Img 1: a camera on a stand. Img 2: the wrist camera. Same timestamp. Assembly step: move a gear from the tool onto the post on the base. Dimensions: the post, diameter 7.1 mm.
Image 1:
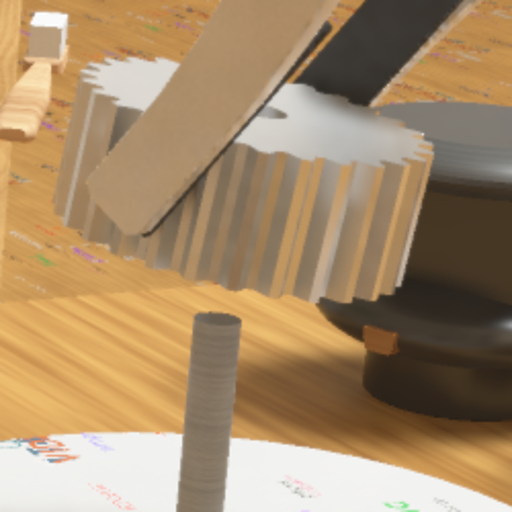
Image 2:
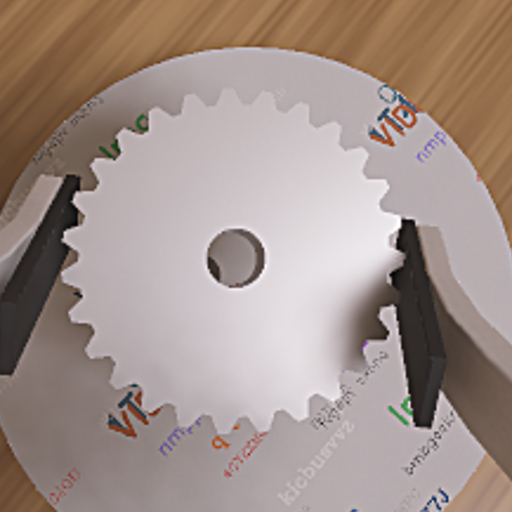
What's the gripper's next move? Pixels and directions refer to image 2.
Tilt the gear's upper end 7° up in the image, pivoting on its bottom. Shift the gear 5.1 mm left and 1.3 mm down in the image. Then guide it straight on.
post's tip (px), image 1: (217, 318)
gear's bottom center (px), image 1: (226, 241)
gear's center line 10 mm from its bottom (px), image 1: (241, 176)
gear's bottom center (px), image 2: (229, 259)
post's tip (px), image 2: (200, 274)
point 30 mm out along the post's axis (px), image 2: (198, 249)
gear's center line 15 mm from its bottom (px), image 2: (234, 258)
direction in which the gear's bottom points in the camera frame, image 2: [-0.09, 0.12, 0.99]
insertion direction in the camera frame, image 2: [-0.06, 0.25, 0.97]
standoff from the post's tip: 10.5 mm
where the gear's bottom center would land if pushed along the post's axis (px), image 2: (229, 267)
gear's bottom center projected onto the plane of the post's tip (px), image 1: (219, 309)
